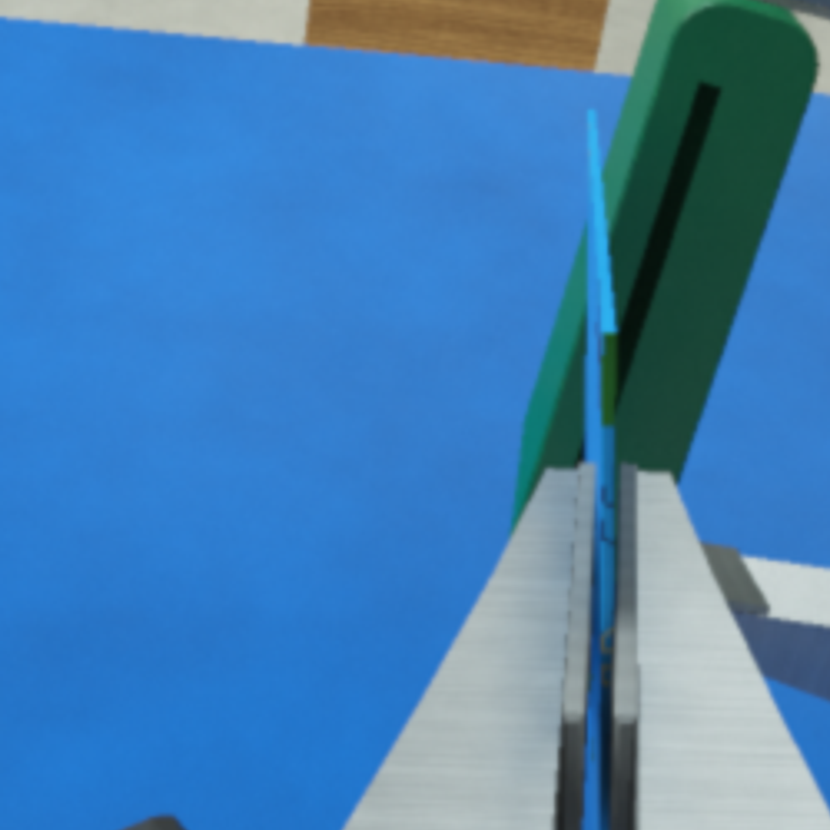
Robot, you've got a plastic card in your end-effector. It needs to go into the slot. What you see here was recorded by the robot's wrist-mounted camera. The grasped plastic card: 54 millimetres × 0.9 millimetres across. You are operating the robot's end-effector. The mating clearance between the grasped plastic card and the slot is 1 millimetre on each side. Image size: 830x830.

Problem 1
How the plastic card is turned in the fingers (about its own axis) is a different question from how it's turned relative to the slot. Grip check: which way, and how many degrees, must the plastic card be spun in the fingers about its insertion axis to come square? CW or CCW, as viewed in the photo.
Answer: CW 1.5°

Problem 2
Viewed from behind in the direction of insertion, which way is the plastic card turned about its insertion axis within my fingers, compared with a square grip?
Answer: Anticlockwise

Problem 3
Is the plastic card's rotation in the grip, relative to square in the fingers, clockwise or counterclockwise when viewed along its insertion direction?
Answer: Counterclockwise

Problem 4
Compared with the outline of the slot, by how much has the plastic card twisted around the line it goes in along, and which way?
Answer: Anticlockwise, 16.7°.

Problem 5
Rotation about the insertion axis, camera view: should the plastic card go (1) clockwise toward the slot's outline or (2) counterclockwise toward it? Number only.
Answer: 1

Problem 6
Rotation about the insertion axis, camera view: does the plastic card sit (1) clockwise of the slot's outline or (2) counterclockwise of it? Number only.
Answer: 2

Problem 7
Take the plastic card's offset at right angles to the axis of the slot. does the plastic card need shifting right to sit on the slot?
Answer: yes

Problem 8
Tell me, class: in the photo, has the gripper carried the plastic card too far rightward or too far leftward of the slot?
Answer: It has carried it too far leftward.

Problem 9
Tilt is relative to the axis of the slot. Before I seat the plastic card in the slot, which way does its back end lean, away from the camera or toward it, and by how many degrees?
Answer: Toward the camera, by 2.2 degrees.

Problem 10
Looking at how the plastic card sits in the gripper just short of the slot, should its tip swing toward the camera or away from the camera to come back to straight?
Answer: Its tip should swing 2.2° toward the camera.

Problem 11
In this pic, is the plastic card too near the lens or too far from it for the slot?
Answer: Too far
